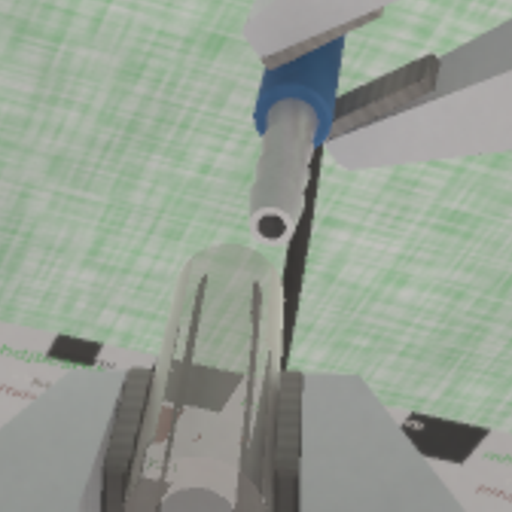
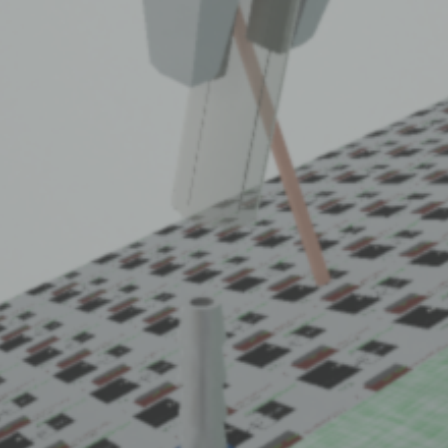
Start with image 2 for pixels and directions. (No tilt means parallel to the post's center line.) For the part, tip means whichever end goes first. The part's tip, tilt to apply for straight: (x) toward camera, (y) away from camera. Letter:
x
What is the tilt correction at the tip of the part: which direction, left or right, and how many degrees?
Right, 9°
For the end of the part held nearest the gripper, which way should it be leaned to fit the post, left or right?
left
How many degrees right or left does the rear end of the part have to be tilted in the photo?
9° left.
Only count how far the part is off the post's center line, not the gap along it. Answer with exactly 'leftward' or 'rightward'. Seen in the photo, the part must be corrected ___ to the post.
leftward
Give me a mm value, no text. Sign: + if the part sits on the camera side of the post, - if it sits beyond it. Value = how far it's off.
-2.6
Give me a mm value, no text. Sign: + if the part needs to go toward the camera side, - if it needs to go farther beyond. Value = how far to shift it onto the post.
2.6
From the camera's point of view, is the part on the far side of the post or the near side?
The far side
